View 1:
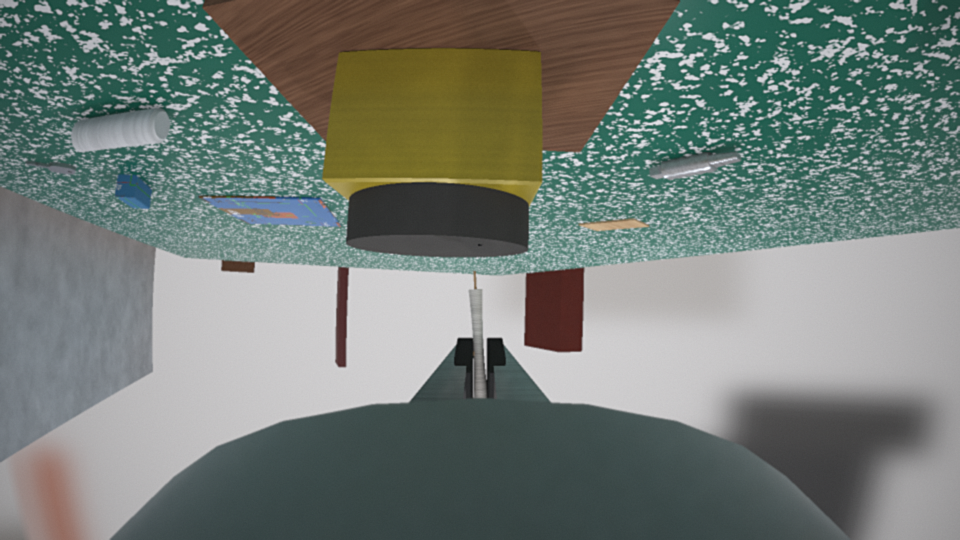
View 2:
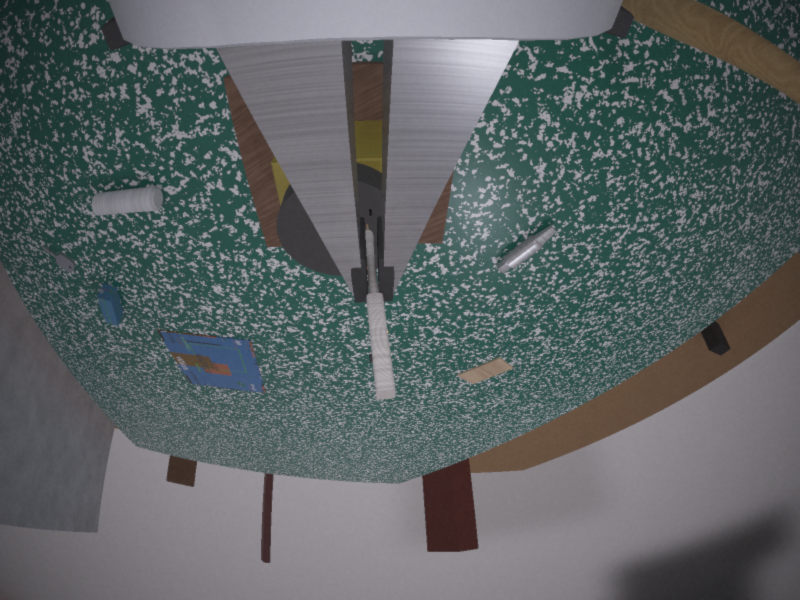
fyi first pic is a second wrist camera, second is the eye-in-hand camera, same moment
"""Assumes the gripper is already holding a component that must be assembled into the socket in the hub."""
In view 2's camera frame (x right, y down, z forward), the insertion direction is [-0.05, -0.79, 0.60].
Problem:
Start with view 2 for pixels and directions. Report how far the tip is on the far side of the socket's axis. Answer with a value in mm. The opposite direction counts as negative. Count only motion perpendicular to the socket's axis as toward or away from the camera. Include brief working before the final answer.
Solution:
View 2: tip at (367,226), socket at (370,212)
View 1: tip at (474,271), socket at (480,245)
Let g be the gap along the axis, d the offset away from view 2's camera, and s the offset to the right in view 2
s ≈ -1.6 mm
In view 2 it looks 6.8 mm out along the axis: 0.63 g + 0.78 d + 0.01 s = 6.8
In view 1 it looks 9.0 mm out along the axis: 0.99 g + 0.13 d = 9.0
Solving: g = 8.9 mm, d = 1.6 mm
So: 1.6

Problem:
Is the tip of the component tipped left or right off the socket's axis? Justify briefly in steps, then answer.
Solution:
Tip at (367,226)
50 mm back along its center line: (376,310)
If it were straight, that would be at (365,312)
The difference has a component of 10.2 px right
At about 2.59 px/mm, that's 10.2 / 2.59 = 3.9 mm
Its back end leans asin(3.9 / 50) = 4° that way, so its tip points left
So: left

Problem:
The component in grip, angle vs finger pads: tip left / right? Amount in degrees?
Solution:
left, 3°

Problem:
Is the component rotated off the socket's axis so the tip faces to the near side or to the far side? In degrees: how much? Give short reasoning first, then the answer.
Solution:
If it were straight, the component would be seen about 41° from end-on
It's seen about 40° from end-on
Its back end leans 41 - 40 = 1° to the near side, so its tip points to the far side
So: far side, 1°

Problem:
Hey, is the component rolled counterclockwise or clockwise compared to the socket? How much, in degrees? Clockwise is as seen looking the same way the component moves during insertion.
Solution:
Hard to tell from this view: probably between 24° clockwise and 11° counterclockwise. A closer look or another angle would help.
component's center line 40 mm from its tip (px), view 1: (480,386)
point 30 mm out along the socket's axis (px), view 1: (477,333)
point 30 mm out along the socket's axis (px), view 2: (370,255)
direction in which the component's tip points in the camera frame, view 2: [-0.13, -0.78, 0.61]
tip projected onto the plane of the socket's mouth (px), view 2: (367,214)
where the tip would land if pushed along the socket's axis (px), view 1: (475,245)
